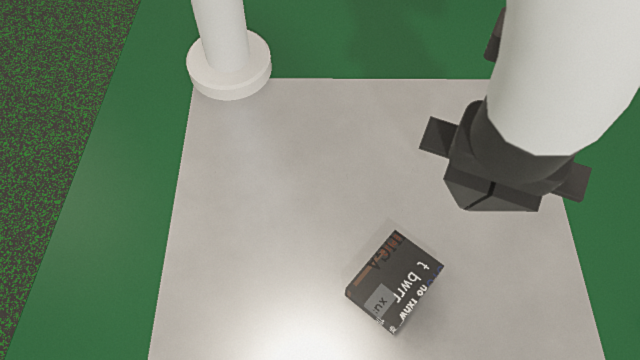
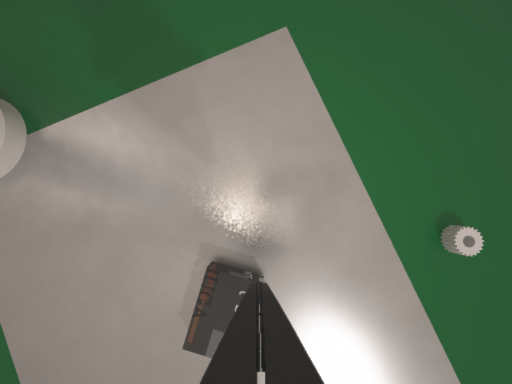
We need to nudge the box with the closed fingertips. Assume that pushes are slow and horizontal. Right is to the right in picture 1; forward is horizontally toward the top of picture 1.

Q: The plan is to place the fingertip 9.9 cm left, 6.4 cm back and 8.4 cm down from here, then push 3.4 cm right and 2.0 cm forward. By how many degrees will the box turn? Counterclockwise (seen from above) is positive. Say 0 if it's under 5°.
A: 0
